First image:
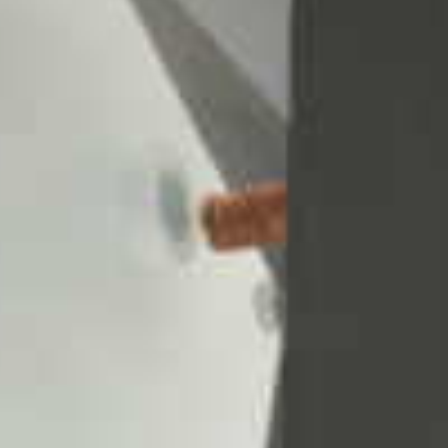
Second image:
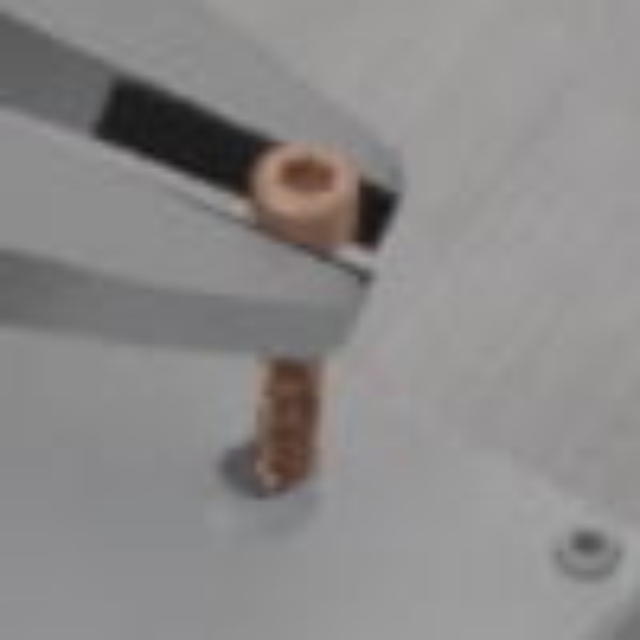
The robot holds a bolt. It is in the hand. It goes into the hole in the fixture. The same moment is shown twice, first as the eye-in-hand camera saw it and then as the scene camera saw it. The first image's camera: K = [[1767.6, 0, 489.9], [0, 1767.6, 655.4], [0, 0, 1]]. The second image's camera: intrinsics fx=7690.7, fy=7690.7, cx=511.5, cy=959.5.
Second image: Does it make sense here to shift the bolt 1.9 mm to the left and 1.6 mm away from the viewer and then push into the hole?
Yes. It's already straight, so go ahead.
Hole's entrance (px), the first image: [173, 203]
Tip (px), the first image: [210, 224]
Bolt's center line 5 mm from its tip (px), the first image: [268, 215]
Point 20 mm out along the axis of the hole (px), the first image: [412, 165]
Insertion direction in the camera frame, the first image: [-0.97, 0.09, 0.24]
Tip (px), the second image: [284, 466]
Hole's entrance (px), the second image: [258, 469]
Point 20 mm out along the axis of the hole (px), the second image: [272, 275]
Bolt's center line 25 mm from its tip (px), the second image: [303, 220]
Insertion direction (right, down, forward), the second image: [-0.08, 0.66, 0.74]
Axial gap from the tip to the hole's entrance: 2.2 mm
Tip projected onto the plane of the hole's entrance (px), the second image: [282, 486]
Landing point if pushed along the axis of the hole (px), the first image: [185, 228]
